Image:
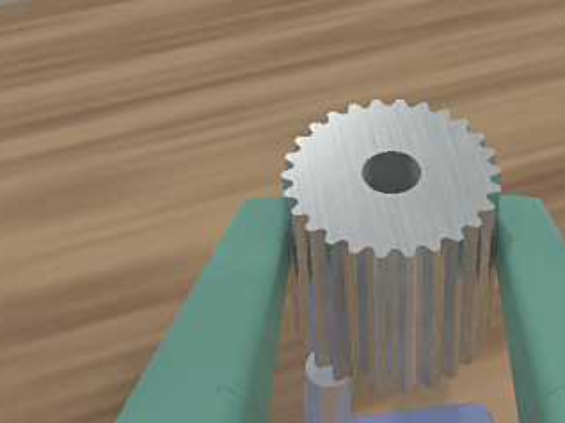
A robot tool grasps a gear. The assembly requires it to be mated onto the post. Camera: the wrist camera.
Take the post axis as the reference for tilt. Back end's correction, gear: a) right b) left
a
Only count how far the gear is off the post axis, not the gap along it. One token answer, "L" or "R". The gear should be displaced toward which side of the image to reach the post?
L
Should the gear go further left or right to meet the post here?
left
